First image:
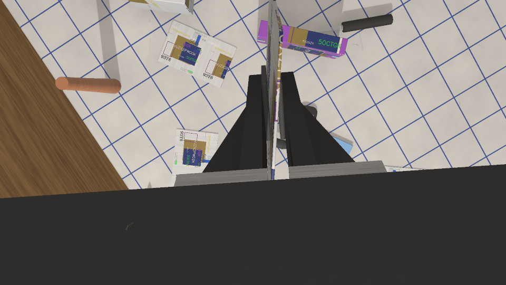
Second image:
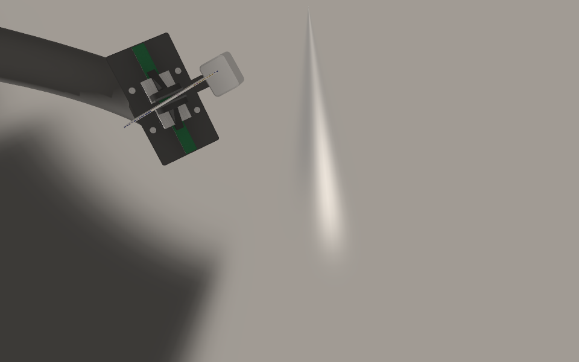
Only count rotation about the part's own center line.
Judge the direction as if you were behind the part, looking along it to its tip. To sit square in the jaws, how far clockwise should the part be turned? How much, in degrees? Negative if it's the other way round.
-7
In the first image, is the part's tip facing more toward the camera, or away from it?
away
